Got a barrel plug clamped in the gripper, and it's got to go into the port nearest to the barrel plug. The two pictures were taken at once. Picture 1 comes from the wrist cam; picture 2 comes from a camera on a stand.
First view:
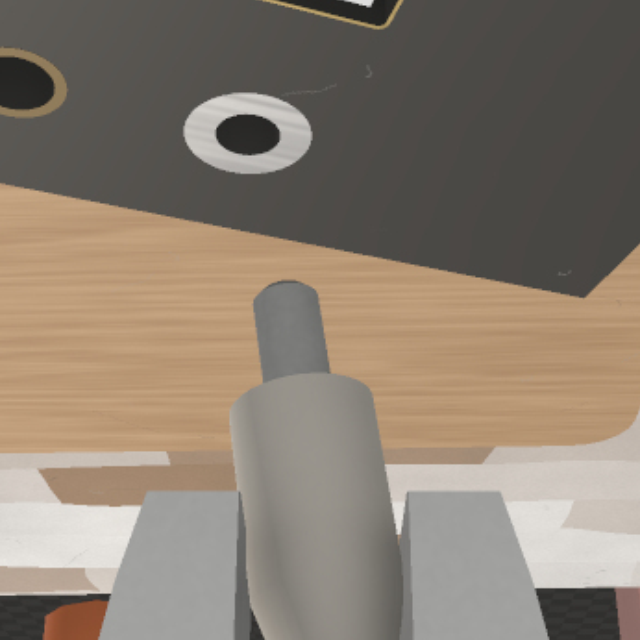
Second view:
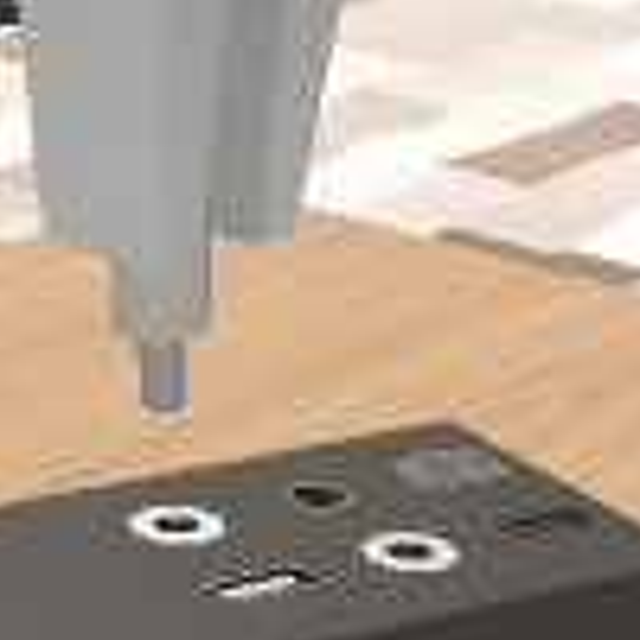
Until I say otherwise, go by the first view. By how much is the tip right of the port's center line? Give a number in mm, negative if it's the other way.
3
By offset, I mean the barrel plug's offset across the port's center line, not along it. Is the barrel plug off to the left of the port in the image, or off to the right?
It's off to the right.
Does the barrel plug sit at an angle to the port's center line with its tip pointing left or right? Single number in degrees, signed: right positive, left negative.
-8
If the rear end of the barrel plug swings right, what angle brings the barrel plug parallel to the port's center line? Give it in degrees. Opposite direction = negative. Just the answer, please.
-8
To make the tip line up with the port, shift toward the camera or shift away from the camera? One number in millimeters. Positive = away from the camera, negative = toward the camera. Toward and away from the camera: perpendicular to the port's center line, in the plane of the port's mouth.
0
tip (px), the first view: [284, 292]
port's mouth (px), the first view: [247, 134]
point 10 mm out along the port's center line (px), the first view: [244, 227]
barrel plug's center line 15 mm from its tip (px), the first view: [307, 454]
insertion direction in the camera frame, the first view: [0.00, -0.88, 0.47]
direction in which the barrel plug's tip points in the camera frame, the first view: [-0.14, -0.87, 0.48]
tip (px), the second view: [163, 405]
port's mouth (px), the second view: [176, 524]
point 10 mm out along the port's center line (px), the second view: [181, 447]
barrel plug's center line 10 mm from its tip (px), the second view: [161, 330]
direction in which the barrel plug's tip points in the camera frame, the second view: [0.00, 0.91, 0.42]
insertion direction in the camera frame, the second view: [-0.07, 0.95, 0.31]
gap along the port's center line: 16 mm
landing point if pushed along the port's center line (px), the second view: [156, 531]
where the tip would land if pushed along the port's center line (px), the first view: [287, 137]
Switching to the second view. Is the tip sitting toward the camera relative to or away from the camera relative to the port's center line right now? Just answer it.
toward
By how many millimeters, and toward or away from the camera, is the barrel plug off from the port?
3 mm toward the camera.
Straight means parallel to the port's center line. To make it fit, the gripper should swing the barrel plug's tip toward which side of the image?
Left
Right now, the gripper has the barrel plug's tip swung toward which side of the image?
Right
